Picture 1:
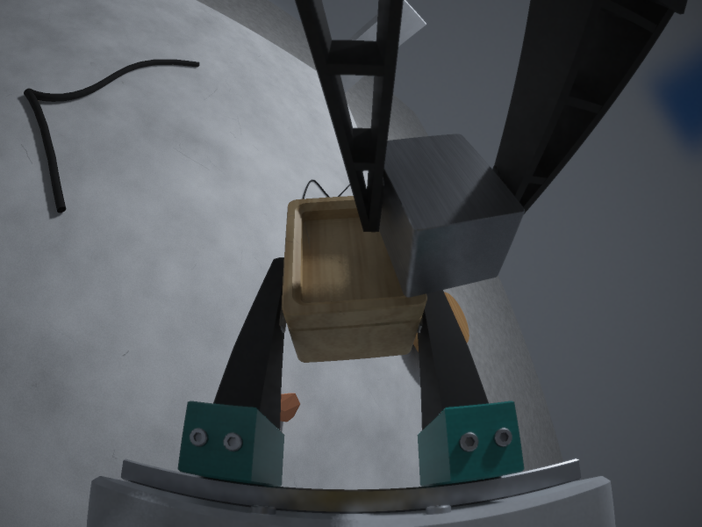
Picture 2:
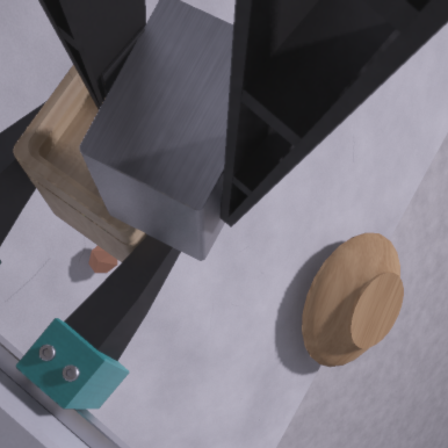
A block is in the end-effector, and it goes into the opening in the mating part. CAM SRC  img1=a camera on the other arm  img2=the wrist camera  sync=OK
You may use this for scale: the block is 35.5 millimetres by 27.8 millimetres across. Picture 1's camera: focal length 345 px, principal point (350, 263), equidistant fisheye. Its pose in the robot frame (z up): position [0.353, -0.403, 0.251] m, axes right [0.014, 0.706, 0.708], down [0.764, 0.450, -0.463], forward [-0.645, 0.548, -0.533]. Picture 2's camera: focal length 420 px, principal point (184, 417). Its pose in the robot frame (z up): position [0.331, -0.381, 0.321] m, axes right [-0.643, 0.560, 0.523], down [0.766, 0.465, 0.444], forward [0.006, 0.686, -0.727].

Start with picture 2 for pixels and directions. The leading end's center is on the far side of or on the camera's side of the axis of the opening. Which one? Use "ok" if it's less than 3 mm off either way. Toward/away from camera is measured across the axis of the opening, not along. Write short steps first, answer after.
Picture 2: leading end at (188, 176), opening at (118, 121)
Picture 1: leading end at (431, 239), opening at (349, 244)
Let g be the gap along the axis, d the offset away from picture 2's camera, and s the offset to the right in picture 2
s ≈ 15.4 mm
In picture 2 it looks -14.4 mm out along the axis: 0.61 g + 0.79 d - 0.08 s = -14.4
In picture 1 it looks 24.0 mm across the axis (right is positive): -0.76 d + 0.65 s = 24.0
Solving: g = 2.3 mm, d = -18.4 mm
Answer: camera's side

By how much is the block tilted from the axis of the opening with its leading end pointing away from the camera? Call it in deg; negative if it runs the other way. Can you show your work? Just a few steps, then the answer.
If it were straight, the block would be seen about 31° from end-on
It's seen about 32° from end-on
Its rear end leans 32 - 31 = 1° away from the camera, so its leading end points towards the camera
Answer: -1

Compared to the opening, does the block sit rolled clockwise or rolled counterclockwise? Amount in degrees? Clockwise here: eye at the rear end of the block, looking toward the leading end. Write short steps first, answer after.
Across its leading end, its midline runs from (140, 152) to (237, 200)
Matched to the opening, that would run from (144, 146) to (233, 206)
So it's rolled about 7° counterclockwise
Answer: counterclockwise, 7°

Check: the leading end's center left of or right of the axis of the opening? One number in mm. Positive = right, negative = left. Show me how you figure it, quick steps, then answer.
Leading end at (188, 176), opening at (118, 121)
Gap along the axis ≈ 2.1 mm
Pushed straight in, it lands at (188, 180)
Its miss has a component of 60.2 px right
Scale that way ≈ 3.91 px/mm
Offset = 60.2 / 3.91 = 15.4 mm
Answer: 15.4

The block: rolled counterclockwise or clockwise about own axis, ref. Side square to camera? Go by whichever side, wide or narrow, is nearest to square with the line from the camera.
clockwise

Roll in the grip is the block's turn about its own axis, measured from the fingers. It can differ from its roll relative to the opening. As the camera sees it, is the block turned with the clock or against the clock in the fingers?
against

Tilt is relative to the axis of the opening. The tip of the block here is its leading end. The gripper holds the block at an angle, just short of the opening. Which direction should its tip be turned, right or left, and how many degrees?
Left, 2 degrees

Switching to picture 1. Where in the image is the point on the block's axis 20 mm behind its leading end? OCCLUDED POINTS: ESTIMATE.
(441, 184)

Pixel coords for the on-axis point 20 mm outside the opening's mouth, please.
(348, 189)

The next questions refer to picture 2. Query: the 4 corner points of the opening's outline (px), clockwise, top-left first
(115, 34), (204, 95), (121, 210), (32, 147)

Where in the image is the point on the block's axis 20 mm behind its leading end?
(183, 115)

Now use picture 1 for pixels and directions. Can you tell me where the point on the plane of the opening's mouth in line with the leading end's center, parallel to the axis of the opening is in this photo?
(430, 244)

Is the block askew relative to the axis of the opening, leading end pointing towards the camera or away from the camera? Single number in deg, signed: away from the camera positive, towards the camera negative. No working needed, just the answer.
1
